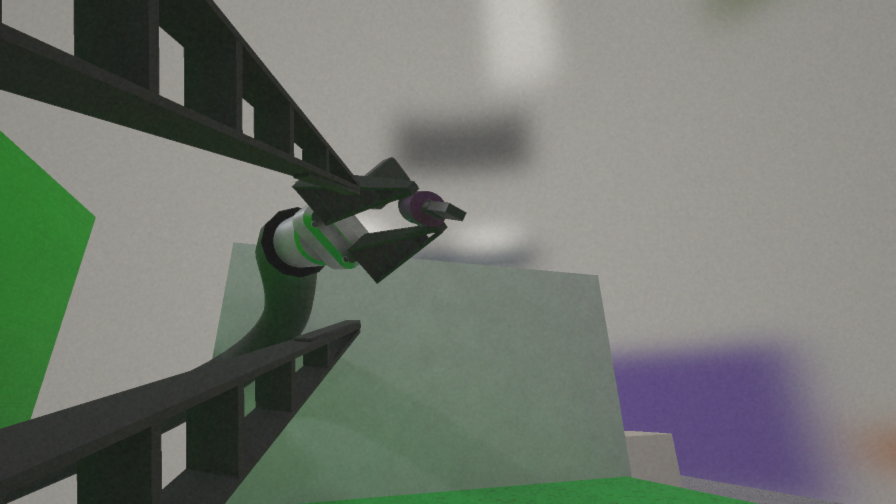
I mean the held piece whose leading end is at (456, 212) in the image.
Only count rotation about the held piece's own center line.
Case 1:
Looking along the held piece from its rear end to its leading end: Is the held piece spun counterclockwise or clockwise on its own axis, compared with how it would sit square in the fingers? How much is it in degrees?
25° clockwise
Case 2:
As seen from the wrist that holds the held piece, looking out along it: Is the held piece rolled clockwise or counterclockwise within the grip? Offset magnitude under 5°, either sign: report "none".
Clockwise
